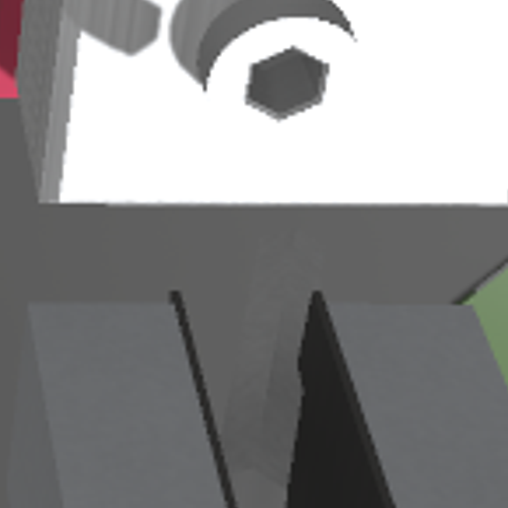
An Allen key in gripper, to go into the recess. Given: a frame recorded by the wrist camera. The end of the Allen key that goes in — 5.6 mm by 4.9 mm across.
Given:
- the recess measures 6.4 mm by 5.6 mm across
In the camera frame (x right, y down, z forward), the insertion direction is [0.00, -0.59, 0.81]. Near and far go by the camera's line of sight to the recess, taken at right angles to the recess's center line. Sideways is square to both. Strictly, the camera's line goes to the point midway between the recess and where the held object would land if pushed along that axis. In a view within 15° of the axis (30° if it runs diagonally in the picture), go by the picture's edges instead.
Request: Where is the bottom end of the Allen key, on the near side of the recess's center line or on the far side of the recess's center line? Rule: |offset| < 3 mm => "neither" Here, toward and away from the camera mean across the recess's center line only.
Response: Far side
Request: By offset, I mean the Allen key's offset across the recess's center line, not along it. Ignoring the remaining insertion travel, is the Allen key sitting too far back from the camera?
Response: Yes.
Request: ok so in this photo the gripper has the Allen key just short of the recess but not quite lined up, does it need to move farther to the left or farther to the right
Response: farther to the right
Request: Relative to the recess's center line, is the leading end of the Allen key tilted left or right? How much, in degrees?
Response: 16 degrees right
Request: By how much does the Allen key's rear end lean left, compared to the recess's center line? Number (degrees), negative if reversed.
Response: 16
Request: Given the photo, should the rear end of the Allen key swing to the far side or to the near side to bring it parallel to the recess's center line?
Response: Far side
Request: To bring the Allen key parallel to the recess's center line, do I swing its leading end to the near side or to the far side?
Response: Near side
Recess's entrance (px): (286, 84)
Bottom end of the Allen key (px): (290, 253)
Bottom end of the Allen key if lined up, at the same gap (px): (319, 174)
